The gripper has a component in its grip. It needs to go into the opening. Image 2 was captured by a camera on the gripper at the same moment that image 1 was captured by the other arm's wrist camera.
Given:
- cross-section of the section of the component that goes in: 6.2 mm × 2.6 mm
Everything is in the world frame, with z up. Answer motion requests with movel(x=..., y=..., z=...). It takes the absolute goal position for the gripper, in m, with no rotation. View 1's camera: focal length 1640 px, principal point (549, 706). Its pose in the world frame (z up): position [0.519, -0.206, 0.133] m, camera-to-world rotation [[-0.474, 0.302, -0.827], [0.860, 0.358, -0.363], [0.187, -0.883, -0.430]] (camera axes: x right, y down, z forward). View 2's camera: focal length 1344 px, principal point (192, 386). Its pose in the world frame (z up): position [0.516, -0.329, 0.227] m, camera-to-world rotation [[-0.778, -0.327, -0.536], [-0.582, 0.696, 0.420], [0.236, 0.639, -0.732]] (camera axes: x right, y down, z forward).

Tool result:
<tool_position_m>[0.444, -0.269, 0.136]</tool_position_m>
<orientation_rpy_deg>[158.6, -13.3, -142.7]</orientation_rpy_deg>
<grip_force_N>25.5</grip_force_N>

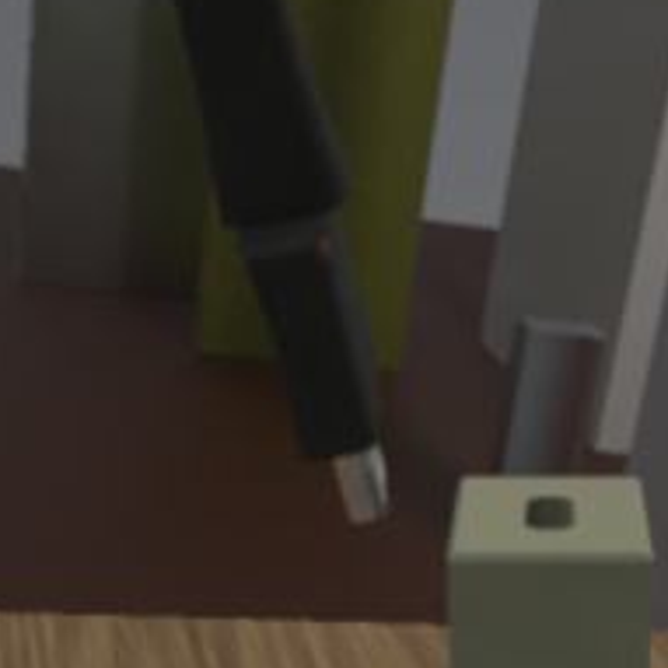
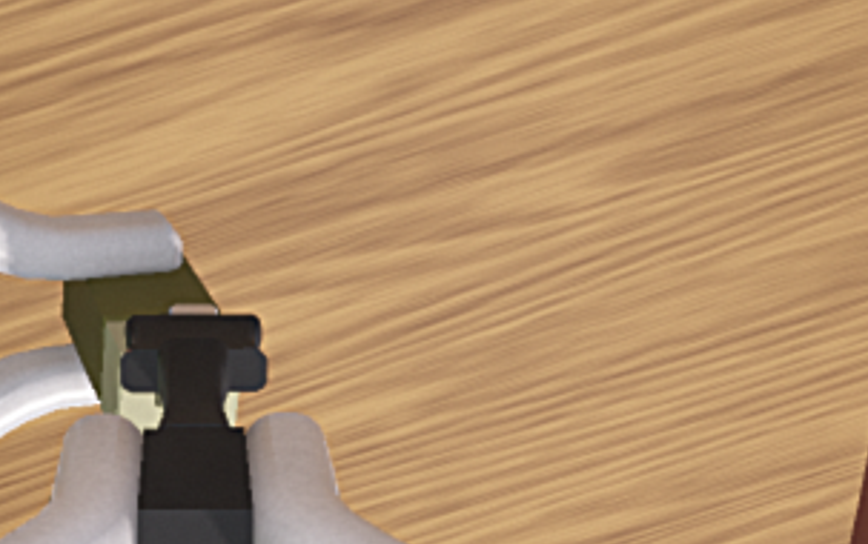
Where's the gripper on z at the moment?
0.136
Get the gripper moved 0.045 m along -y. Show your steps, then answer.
Now at [0.444, -0.269, 0.136]
Move by [0.000, -0.045, 0.000]
x: 0.444 + 0.000 = 0.444
y: -0.269 - 0.045 = -0.314
z: 0.136 + 0.000 = 0.136
Answer: movel(x=0.444, y=-0.314, z=0.136)
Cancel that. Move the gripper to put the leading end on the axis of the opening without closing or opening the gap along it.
movel(x=0.438, y=-0.258, z=0.138)
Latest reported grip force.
25.5 N
